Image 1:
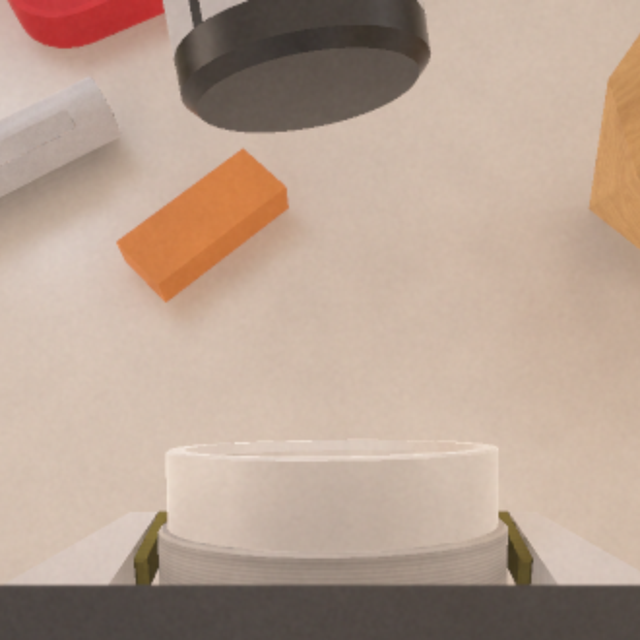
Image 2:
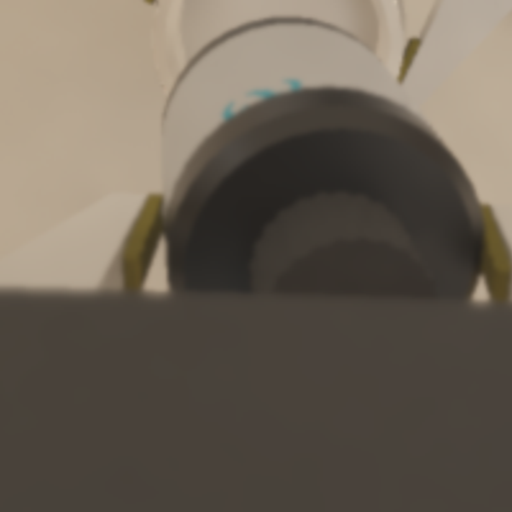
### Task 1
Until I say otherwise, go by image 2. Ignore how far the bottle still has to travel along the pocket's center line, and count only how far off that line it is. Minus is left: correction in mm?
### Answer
-4 mm
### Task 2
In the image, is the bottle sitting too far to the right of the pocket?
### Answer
Yes
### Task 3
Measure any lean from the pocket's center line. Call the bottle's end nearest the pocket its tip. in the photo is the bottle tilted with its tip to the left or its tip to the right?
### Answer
left
